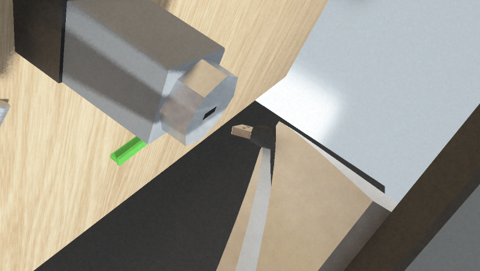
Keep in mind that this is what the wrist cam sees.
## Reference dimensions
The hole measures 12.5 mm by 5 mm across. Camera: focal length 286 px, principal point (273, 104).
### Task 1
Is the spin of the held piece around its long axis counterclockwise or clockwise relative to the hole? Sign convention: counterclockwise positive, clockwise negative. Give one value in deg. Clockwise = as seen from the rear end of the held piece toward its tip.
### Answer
-20
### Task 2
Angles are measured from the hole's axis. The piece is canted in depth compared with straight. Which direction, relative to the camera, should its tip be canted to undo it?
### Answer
Toward the camera
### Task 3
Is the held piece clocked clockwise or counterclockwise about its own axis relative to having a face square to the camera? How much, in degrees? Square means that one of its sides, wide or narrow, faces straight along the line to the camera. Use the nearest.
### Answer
13 degrees counterclockwise
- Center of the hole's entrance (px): (209, 112)
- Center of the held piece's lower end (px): (236, 129)
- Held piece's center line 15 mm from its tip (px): (260, 135)
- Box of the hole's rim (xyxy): [202, 105, 217, 120]
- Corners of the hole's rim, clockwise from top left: (205, 113), (217, 105), (214, 111), (202, 120)
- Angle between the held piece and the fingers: 69 degrees
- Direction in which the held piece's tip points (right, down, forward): [-0.92, -0.20, 0.32]
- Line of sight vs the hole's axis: 73 degrees
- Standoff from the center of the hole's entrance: 18 mm
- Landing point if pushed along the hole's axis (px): (211, 111)
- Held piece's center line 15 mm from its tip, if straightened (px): (258, 143)
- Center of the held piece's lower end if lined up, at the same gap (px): (235, 130)
